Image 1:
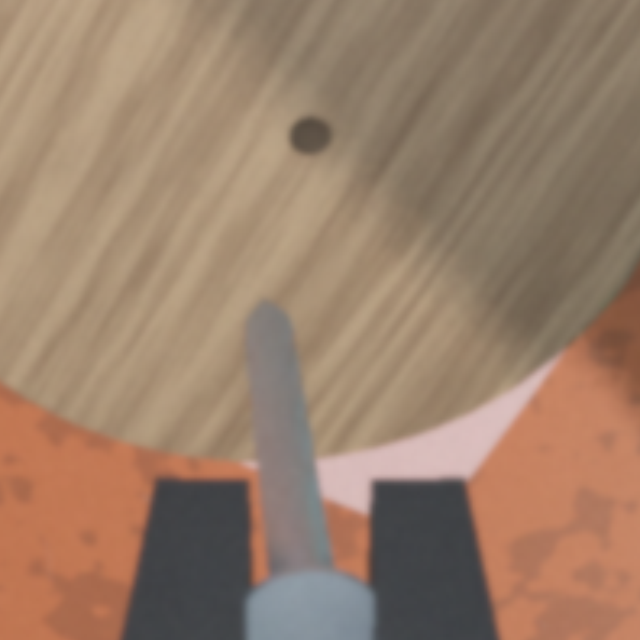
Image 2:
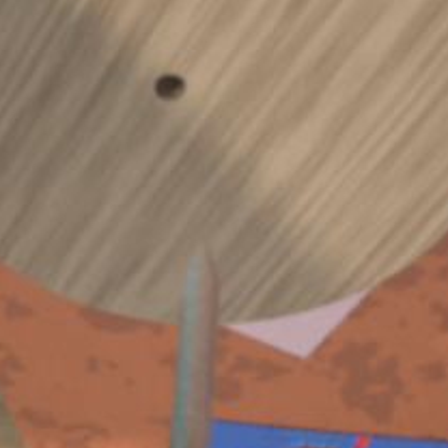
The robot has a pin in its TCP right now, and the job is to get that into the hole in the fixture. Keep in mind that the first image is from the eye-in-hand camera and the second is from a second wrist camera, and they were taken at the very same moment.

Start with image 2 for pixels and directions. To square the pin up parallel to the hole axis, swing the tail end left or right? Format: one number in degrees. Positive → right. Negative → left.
2
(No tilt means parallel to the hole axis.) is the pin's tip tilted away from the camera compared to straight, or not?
no
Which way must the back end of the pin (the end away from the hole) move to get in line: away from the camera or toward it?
Toward it
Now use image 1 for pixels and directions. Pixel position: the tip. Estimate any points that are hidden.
(264,301)
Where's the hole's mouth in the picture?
(309,136)
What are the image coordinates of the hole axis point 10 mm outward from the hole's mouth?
(312,170)
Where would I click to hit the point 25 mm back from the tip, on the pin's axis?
(276,393)
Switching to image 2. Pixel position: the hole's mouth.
(170,87)
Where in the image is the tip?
(204,241)
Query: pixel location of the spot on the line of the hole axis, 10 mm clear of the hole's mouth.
(168,119)
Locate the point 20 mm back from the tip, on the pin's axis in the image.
(196,350)
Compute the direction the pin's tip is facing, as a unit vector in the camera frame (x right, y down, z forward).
[0.08, -0.71, 0.70]
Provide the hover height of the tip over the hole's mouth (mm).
42
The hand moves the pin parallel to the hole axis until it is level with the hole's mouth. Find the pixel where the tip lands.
(207,88)
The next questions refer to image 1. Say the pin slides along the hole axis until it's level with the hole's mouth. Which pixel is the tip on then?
(260,136)
